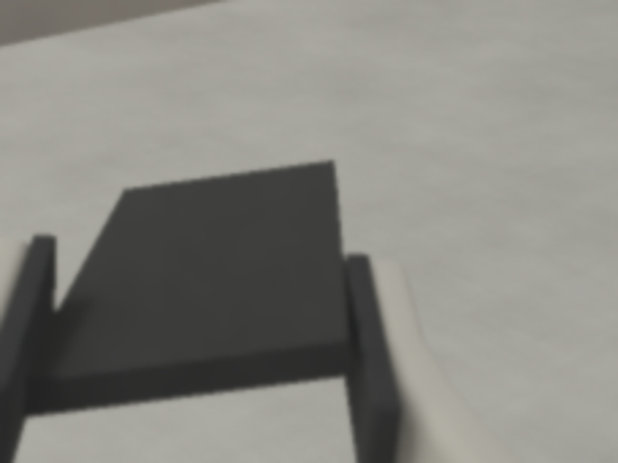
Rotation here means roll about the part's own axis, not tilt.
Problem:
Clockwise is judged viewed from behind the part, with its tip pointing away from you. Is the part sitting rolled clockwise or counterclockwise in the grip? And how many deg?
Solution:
12.5 degrees counterclockwise
